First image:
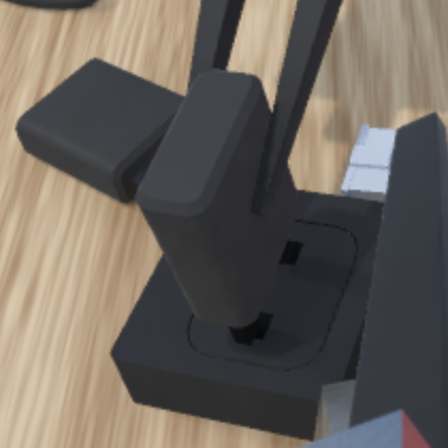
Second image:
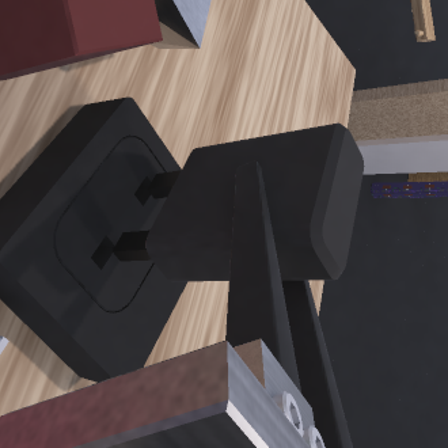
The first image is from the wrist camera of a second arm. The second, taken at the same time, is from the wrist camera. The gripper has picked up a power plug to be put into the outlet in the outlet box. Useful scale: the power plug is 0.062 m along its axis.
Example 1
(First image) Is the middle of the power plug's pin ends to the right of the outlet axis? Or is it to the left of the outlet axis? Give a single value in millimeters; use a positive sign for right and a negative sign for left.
-3

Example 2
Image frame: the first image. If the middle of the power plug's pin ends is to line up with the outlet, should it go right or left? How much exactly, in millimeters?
Right, 3 mm

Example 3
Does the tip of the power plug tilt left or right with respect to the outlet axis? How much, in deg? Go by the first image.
Right, 3°

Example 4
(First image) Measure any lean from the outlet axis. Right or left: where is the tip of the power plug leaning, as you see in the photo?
right

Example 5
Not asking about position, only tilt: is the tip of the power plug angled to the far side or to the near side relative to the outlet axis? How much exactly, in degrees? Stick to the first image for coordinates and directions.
Far side, 5°

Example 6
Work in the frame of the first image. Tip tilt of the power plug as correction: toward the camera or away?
As correction, the tip should be tilted 5° toward the camera.

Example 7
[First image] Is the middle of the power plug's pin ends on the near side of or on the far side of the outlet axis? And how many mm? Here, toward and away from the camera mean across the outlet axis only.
Near side, 2 mm

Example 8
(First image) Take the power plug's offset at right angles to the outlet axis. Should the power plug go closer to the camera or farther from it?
Farther

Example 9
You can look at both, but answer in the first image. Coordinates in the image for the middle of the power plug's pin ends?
[264, 292]

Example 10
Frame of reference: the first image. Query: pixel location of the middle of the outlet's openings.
[275, 287]

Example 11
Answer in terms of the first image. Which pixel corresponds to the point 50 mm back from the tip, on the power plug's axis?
[213, 167]

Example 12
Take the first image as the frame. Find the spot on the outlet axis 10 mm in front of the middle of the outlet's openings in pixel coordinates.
[267, 262]

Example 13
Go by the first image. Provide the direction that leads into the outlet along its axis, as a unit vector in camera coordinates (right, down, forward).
[0.11, 0.76, 0.64]

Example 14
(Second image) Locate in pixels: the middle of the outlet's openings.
[125, 220]

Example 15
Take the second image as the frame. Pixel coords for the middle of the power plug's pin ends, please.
[137, 215]

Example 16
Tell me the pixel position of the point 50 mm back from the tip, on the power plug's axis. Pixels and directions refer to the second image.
[298, 199]

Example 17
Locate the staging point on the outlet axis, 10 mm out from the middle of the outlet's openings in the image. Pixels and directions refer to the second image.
[150, 220]

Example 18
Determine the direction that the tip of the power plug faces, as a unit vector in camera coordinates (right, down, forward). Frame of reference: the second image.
[-0.81, 0.21, 0.55]

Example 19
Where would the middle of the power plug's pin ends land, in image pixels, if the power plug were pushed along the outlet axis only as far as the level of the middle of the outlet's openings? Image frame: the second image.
[133, 215]

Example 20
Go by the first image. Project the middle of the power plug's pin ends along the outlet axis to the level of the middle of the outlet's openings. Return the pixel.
[265, 297]

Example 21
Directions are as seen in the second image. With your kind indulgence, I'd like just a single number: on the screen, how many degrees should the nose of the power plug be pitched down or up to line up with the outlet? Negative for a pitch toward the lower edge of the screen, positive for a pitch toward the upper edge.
+5°

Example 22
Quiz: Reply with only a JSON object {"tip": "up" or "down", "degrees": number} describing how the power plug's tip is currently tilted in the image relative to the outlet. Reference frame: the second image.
{"tip": "down", "degrees": 5}
